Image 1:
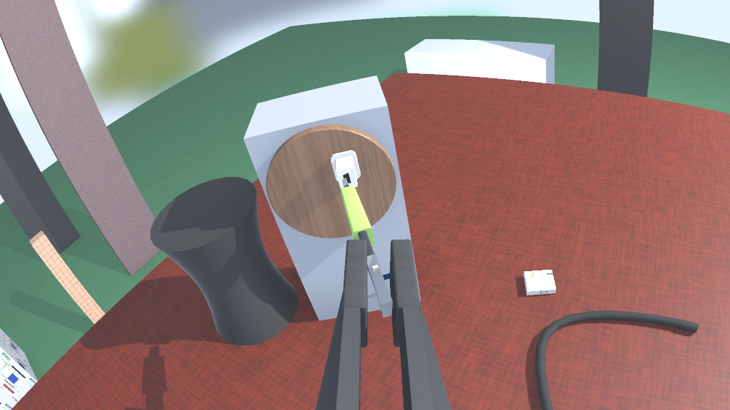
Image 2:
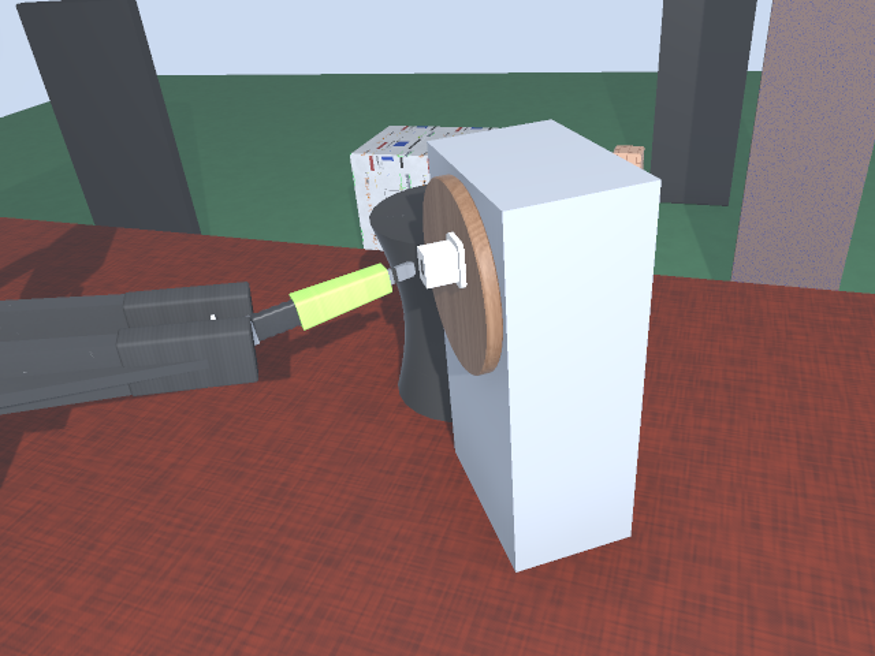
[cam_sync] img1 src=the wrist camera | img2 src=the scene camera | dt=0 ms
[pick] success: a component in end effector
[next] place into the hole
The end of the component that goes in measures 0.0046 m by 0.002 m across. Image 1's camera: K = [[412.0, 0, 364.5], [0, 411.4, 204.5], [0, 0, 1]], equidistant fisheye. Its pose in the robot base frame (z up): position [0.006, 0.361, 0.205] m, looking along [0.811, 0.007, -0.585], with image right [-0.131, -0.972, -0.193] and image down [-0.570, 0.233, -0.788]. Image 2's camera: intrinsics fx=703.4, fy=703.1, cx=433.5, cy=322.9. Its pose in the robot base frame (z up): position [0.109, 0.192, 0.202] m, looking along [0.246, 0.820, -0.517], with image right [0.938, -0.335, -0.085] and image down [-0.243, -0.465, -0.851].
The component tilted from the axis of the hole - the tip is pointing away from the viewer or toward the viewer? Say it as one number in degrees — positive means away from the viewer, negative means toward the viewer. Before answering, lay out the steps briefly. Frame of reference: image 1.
Tip at [344, 181]
50 mm back along its center line: [373, 266]
If it were straight, that would be at [351, 261]
The difference has a component of 8.6 px away from the viewer
At about 2.11 px/mm, that's 8.6 / 2.11 = 4.1 mm
Its rear end leans asin(4.1 / 50) = 5° that way, so its tip points toward the viewer
Final answer: -5
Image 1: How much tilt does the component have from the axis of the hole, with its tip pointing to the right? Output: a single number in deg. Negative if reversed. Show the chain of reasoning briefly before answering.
Tip at [344, 181]
50 mm back along its center line: [373, 266]
If it were straight, that would be at [351, 261]
The difference has a component of 21.8 px to the right
At about 2.95 px/mm, that's 21.8 / 2.95 = 7.4 mm
Its rear end leans asin(7.4 / 50) = 9° that way, so its tip points to the left
Final answer: -9
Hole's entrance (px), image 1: [346, 178]
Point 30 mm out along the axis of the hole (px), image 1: [350, 220]
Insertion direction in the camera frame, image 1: [-0.08, -0.58, 0.81]
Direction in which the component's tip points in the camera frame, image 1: [-0.23, -0.63, 0.74]
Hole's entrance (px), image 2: [422, 267]
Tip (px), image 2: [413, 266]
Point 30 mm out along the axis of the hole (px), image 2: [319, 289]
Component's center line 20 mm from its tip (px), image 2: [349, 291]
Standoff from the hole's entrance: 2.2 mm
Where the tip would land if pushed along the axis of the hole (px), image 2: [420, 265]
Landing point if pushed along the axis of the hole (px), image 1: [344, 178]
